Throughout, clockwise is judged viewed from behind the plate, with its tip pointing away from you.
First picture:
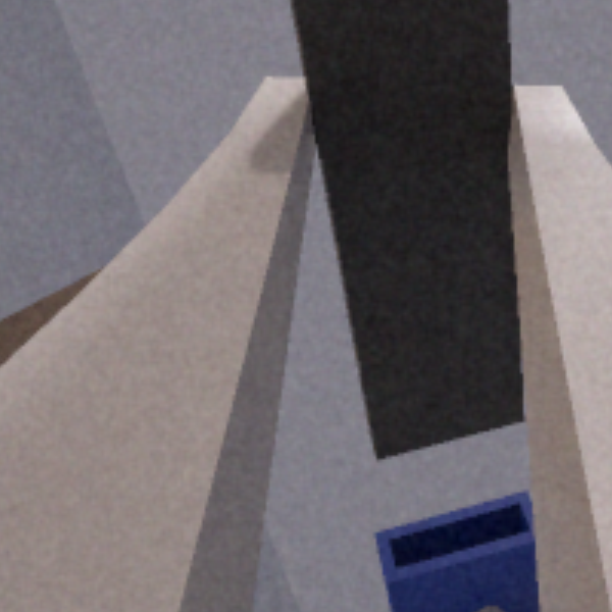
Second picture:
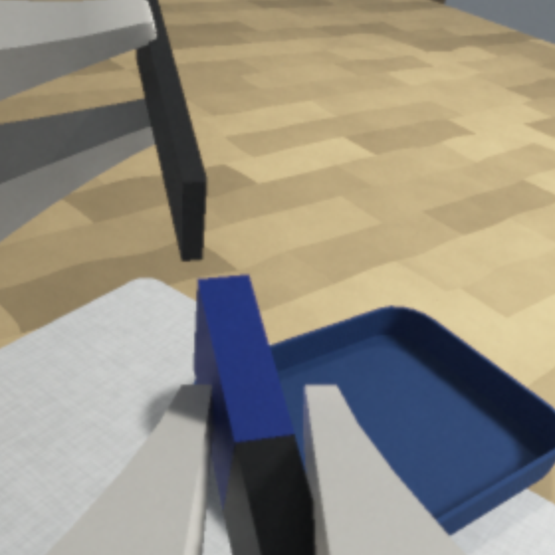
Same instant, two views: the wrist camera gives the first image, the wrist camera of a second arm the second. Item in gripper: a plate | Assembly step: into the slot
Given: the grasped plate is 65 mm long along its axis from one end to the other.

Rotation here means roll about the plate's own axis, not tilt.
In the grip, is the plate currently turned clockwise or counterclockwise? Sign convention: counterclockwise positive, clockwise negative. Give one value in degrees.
16
